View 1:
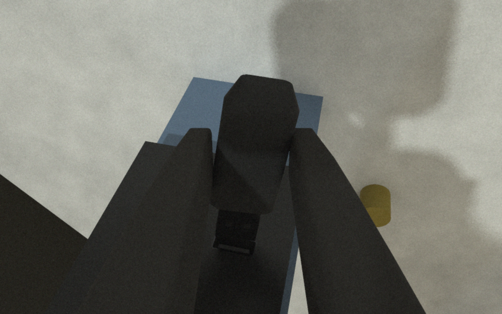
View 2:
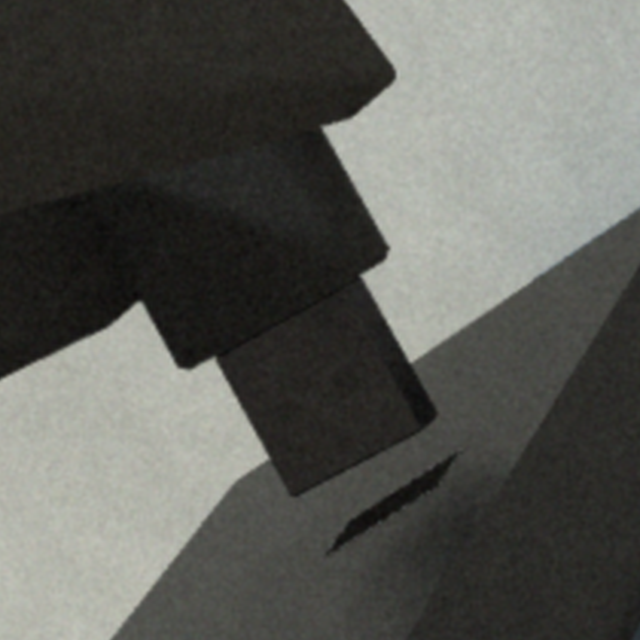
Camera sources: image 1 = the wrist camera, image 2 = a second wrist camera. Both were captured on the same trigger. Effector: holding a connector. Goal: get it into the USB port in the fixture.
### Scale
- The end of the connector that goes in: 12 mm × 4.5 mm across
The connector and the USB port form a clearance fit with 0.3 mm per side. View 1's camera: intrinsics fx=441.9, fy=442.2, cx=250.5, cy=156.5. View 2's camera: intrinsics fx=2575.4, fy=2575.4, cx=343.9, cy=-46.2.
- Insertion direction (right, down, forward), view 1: [-0.03, 0.72, 0.69]
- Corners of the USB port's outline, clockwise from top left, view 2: (350, 520), (461, 449), (437, 486), (323, 558)
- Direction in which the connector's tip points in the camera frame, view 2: [0.49, 0.87, -0.08]
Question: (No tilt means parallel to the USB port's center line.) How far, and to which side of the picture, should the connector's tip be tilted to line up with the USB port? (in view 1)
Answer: 8.0° to the right
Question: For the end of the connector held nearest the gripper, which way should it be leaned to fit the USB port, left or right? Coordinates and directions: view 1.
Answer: left
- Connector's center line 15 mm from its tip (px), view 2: (267, 280)
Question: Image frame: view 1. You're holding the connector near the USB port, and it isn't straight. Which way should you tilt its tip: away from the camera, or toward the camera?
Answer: away
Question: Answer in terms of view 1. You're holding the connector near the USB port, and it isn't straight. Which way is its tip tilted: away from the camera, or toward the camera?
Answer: toward
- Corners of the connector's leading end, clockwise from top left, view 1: (215, 226), (254, 231), (255, 241), (215, 237)
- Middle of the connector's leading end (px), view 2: (365, 457)
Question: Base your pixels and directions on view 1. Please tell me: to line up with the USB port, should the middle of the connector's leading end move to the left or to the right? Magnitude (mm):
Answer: 0 mm
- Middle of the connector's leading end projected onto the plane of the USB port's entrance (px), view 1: (235, 241)
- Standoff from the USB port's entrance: 4 mm
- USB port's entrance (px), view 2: (392, 504)
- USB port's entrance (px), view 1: (234, 244)
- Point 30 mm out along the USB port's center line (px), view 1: (235, 176)
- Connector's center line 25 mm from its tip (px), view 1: (249, 166)
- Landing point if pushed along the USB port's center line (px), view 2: (398, 495)
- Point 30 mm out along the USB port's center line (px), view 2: (127, 195)
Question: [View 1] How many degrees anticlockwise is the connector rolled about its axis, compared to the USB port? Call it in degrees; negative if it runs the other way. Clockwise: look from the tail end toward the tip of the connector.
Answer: 12.3
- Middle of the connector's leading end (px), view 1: (235, 234)
